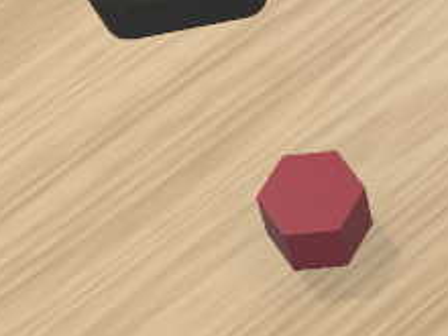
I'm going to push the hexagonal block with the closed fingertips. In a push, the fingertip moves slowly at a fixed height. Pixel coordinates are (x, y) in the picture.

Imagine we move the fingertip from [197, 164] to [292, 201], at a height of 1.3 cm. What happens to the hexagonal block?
It slides along with almost no turn.
